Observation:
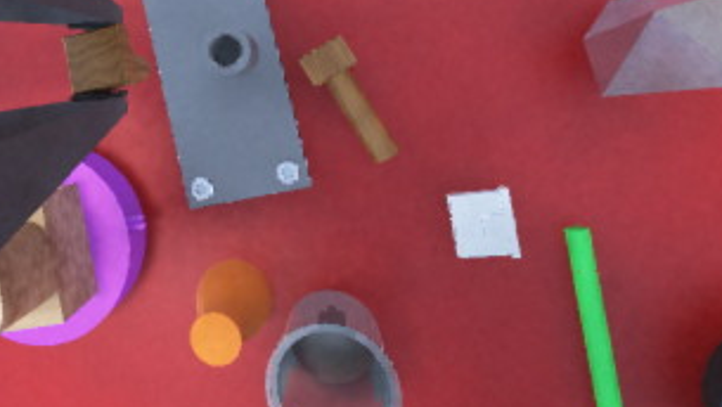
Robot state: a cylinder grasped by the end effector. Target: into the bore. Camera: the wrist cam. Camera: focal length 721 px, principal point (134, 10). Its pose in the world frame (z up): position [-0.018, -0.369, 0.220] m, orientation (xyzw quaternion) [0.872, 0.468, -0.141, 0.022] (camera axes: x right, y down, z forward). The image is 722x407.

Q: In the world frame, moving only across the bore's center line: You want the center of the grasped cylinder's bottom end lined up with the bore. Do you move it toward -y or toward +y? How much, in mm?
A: +y, 23 mm
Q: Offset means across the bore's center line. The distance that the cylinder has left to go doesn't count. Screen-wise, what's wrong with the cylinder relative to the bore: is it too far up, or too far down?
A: It's too far down on the screen.
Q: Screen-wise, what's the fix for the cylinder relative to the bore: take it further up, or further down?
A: Take it further up on the screen.
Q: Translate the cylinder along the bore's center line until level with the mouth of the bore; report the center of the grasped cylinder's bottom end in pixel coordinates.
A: (142, 69)
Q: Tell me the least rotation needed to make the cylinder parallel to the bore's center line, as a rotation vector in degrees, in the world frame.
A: [1, 2, 0]
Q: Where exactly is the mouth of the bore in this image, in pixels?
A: (225, 50)
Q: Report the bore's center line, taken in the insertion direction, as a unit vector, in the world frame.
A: [0.00, 0.00, -1.00]
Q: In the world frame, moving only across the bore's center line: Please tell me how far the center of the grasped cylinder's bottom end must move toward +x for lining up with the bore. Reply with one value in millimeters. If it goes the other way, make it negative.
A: 9
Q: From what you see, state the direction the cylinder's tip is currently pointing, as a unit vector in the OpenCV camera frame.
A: [0.27, 0.14, 0.95]
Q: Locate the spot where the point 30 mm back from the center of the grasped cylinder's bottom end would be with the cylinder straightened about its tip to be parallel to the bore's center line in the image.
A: (103, 66)
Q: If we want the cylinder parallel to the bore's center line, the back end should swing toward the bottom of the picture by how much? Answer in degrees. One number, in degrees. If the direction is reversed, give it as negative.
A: 2
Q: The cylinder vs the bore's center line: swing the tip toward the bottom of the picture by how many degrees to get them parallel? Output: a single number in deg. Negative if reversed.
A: -2
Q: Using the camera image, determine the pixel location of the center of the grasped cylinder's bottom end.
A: (136, 68)
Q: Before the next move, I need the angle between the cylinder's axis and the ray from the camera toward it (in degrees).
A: 16°
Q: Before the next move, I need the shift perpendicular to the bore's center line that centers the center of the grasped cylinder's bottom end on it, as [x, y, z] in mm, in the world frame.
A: [8.7, 22.7, 0.0]
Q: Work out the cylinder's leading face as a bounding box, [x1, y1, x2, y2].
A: [123, 55, 150, 82]
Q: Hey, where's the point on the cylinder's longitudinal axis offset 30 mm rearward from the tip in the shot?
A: (103, 61)
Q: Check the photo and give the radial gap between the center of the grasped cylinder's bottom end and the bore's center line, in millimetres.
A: 24 mm
